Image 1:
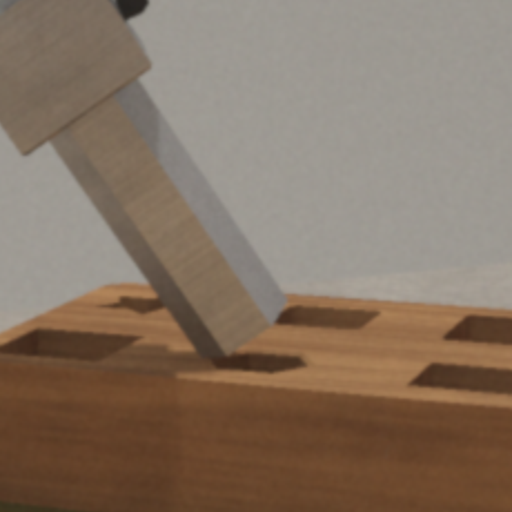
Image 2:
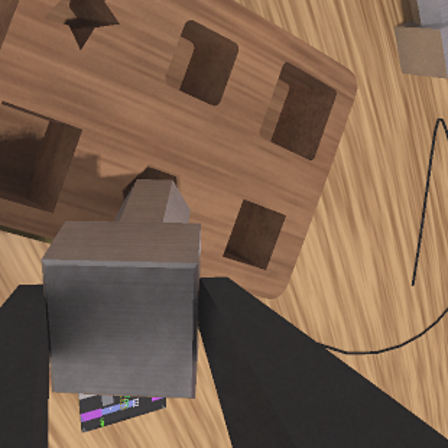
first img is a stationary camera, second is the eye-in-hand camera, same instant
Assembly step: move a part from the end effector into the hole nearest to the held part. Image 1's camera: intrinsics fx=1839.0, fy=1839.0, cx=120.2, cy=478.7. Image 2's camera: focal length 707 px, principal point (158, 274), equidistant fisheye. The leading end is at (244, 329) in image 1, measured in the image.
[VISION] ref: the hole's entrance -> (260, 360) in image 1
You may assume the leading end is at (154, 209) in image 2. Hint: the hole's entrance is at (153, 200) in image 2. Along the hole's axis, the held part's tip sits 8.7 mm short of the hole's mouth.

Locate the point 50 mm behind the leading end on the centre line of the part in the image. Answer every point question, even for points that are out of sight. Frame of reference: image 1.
(137, 174)
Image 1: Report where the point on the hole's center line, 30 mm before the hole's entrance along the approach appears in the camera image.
(261, 248)
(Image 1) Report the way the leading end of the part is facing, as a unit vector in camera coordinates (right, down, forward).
[0.57, 0.77, 0.30]
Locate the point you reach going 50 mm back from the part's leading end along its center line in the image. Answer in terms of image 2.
(141, 255)
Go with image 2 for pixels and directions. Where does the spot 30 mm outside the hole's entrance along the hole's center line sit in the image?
(193, 216)
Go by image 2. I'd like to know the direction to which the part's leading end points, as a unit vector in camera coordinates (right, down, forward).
[0.08, -0.38, 0.92]
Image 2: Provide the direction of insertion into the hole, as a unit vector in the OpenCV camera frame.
[-0.49, -0.28, 0.82]
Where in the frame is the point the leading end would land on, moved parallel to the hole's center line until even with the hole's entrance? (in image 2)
(144, 204)
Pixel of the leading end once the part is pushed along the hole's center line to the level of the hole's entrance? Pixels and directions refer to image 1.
(244, 361)
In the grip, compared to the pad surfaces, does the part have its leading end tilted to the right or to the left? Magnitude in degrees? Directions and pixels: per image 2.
right, 11°
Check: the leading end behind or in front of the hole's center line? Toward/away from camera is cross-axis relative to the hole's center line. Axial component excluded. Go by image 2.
in front
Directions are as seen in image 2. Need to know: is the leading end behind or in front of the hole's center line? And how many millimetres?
in front, 3 mm
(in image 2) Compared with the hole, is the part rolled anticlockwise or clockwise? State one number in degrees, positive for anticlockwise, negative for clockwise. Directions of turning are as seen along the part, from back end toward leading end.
24
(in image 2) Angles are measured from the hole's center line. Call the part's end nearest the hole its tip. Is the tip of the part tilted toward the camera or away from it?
away
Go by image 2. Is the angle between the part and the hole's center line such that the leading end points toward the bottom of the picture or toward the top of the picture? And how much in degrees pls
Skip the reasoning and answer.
up, 18°
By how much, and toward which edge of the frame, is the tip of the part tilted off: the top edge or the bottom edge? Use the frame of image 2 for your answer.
18° toward the top edge
